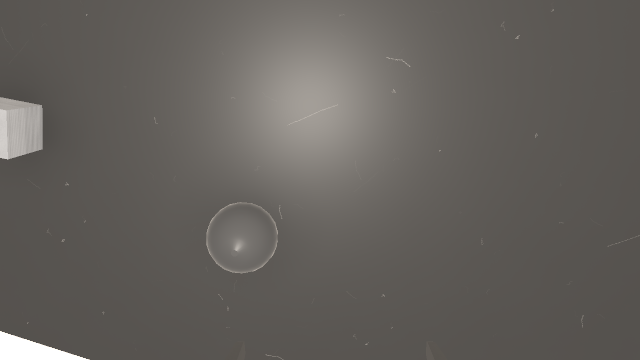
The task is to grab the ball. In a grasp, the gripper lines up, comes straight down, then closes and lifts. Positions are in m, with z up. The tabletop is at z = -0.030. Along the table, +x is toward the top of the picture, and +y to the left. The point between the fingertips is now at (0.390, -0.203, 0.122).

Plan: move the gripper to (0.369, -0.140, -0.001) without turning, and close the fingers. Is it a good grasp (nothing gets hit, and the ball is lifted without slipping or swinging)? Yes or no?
Yes

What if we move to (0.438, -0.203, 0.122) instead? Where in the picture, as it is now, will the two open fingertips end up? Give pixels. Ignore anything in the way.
(237, 224) and (437, 222)

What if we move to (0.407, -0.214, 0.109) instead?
(279, 287) and (452, 286)

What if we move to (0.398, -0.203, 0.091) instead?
(258, 283) and (411, 283)

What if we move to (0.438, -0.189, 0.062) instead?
(236, 176) and (374, 174)
